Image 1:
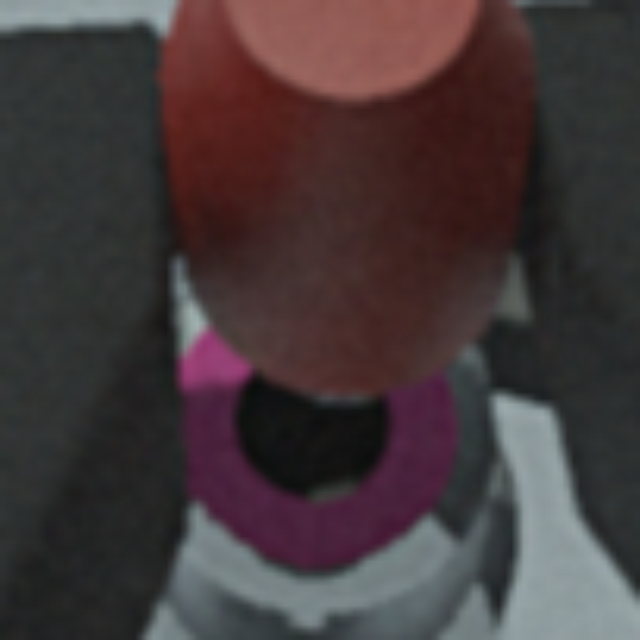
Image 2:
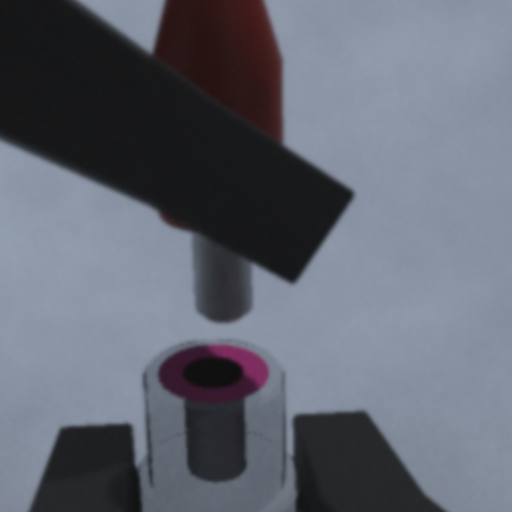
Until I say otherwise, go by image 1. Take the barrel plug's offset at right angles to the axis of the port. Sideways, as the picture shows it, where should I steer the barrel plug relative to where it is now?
Further left
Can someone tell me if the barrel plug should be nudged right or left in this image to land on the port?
It should be nudged left.
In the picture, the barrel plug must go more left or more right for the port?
More left
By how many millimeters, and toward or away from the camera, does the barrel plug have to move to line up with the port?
1.0 mm toward the camera.
